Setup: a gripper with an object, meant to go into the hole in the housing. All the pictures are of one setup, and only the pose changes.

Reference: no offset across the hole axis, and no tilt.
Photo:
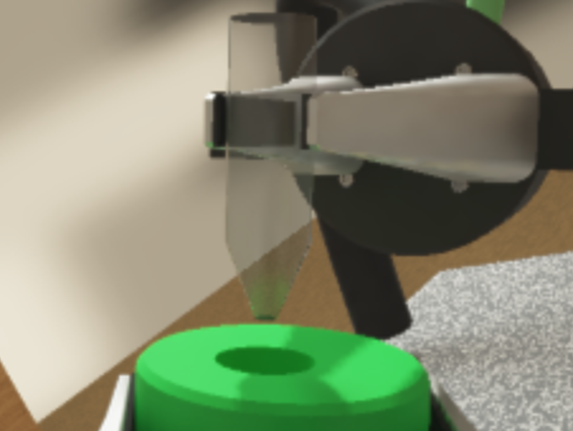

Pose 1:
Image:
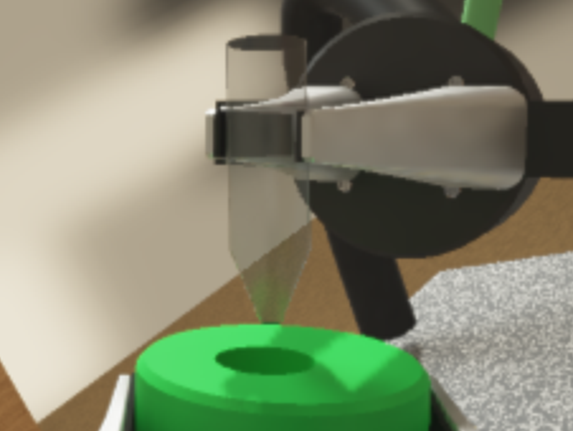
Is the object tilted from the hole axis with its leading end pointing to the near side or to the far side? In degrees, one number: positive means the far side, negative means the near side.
-6
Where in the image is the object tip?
(271, 323)
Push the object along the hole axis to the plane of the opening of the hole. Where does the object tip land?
(270, 348)
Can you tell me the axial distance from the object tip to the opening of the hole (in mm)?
5.3

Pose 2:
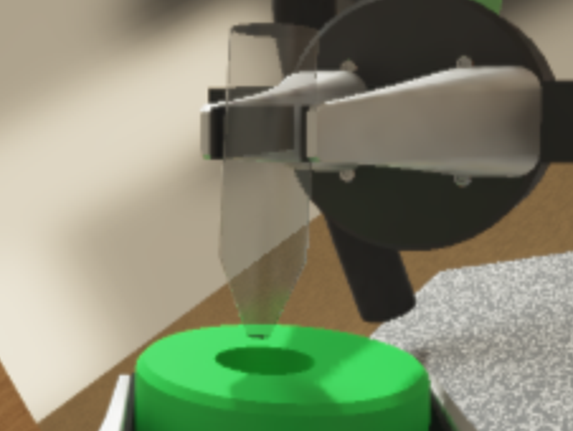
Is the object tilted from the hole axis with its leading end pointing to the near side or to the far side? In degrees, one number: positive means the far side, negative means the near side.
-2
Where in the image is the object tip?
(258, 336)
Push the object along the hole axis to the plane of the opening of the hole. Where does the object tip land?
(257, 366)
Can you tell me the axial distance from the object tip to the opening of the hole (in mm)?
5.7

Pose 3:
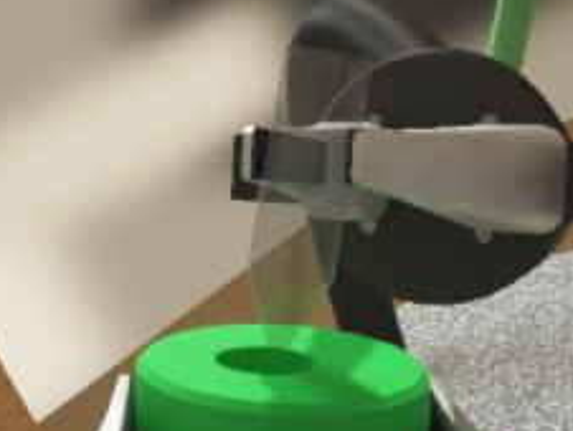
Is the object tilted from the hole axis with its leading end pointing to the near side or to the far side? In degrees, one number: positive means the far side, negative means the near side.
2
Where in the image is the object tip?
(276, 345)
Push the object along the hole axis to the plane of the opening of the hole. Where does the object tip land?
(276, 357)
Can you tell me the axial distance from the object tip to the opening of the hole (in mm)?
2.4

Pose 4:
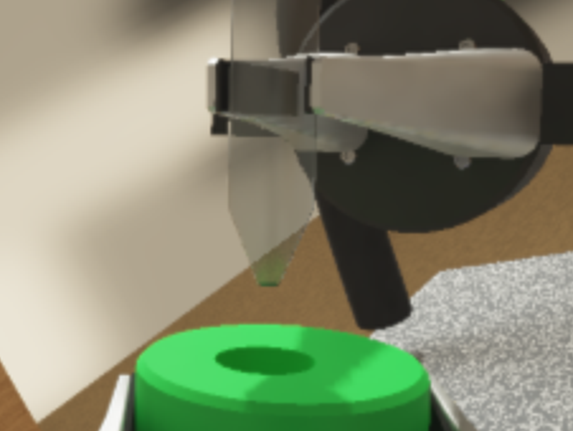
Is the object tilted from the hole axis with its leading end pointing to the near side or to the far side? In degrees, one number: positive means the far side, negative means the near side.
0
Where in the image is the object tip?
(268, 284)
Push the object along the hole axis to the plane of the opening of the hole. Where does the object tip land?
(266, 360)
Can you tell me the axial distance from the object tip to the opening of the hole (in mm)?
14.8

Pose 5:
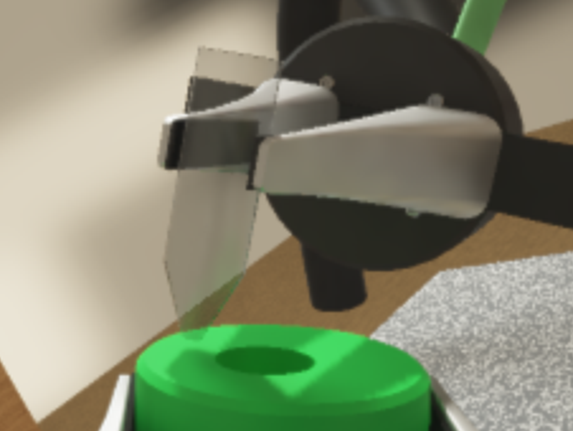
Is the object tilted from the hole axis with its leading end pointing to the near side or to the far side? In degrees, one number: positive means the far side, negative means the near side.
5
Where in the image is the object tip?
(191, 336)
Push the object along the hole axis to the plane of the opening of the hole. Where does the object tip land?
(191, 348)
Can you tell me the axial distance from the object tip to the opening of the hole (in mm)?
2.4

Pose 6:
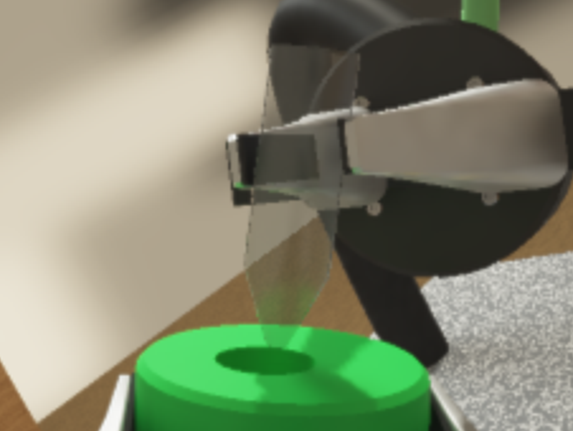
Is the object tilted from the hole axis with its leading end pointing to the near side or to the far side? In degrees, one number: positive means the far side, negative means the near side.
3
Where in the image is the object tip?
(275, 344)
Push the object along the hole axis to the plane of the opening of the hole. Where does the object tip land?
(275, 357)
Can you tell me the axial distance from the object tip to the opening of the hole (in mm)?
2.6

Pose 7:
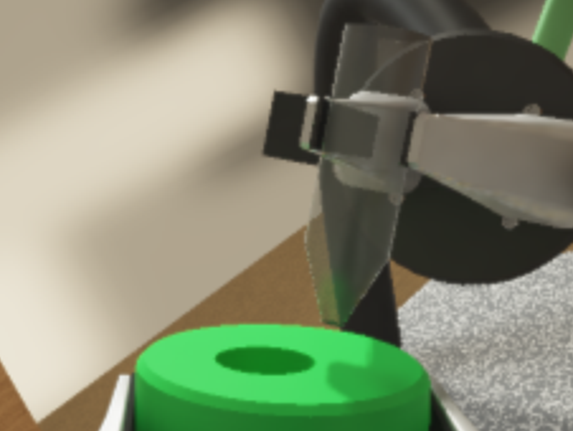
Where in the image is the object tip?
(332, 323)
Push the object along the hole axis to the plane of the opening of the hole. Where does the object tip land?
(331, 357)
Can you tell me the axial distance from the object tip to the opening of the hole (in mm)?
6.8
